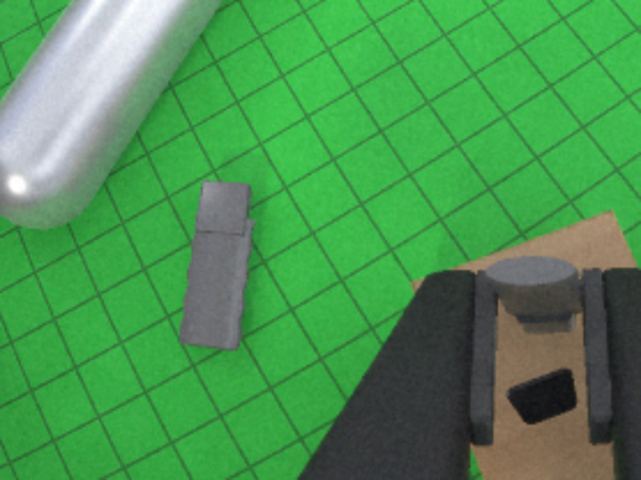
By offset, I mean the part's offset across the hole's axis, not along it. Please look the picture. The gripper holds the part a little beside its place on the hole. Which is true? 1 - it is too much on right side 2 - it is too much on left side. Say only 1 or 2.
1
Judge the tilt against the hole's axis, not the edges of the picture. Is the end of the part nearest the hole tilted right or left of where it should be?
right
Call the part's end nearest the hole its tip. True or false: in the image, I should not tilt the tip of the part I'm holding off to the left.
False
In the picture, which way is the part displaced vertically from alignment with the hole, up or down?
Up
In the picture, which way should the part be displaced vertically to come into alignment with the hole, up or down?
Down
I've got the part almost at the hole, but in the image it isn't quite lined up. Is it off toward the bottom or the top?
top
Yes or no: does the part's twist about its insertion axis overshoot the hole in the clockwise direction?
Yes
